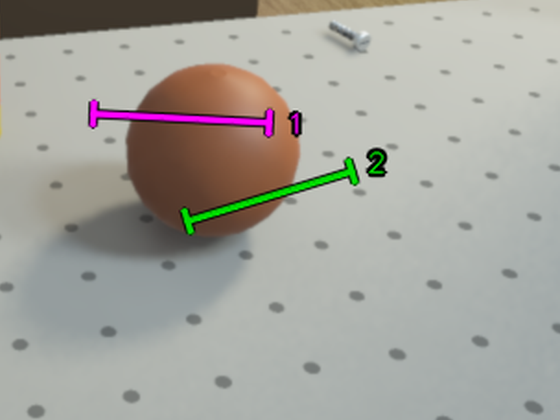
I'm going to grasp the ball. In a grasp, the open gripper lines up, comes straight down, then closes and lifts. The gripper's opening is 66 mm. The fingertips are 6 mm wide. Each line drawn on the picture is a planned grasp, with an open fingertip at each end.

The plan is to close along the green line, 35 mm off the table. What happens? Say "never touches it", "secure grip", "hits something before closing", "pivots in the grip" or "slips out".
never touches it
